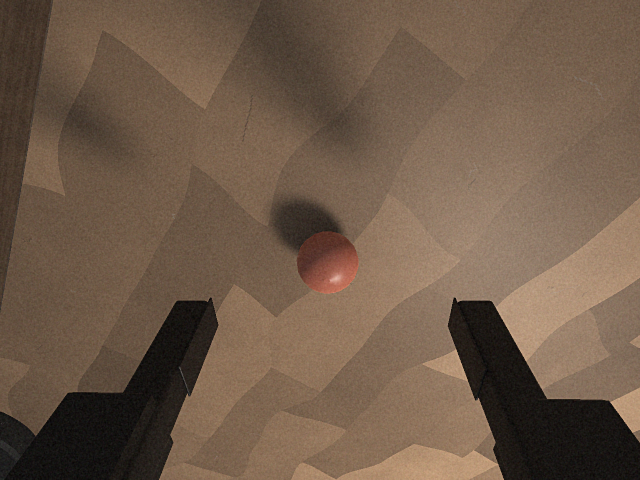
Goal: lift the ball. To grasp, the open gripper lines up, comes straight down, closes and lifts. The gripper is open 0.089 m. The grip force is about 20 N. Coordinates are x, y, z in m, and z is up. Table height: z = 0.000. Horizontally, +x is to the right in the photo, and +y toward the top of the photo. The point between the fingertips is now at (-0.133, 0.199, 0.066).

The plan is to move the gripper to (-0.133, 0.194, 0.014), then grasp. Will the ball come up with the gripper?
Yes

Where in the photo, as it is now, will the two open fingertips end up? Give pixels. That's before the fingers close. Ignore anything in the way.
(245, 251) and (419, 249)

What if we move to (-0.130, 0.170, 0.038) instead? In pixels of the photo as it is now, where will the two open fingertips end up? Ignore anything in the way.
(247, 317) and (429, 318)

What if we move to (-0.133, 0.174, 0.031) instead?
(243, 301) and (420, 301)

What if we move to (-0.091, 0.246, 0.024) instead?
(328, 160) and (548, 156)
